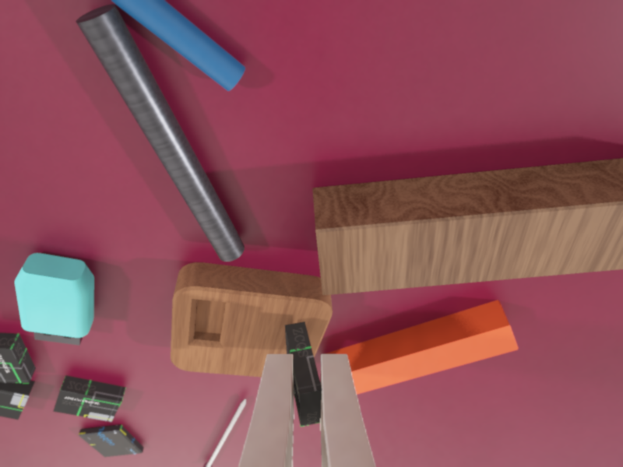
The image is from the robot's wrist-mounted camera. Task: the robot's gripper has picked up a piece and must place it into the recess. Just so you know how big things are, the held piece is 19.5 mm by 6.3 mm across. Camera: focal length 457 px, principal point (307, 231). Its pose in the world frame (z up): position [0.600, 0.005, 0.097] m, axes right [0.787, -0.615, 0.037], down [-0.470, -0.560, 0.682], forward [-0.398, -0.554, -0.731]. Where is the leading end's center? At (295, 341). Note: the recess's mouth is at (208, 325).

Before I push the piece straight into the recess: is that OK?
No. Tilt the piece's rear end 10 deg to the left and 2 deg further from the camera, pivoting on its leading end. Turn it 13 deg clockwise, as seen from its rear end. Shift the piece 27.9 mm to the left and 3.1 mm nearer to the camera. Then push it straight in.
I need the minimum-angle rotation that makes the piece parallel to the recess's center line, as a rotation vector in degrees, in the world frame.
[-5, -8, 0]
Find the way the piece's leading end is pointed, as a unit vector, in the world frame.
[-0.14, 0.09, -0.99]
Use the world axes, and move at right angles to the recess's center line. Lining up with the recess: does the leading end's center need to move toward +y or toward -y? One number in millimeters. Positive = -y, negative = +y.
-21.8
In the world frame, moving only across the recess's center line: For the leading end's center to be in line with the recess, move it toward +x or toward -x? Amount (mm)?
-x, 17.7 mm
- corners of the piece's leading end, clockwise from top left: (284, 324), (304, 321), (305, 356), (286, 359)
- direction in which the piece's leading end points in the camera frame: [-0.21, -0.66, 0.73]
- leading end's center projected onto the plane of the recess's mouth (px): (295, 333)
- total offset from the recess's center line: 28.1 mm
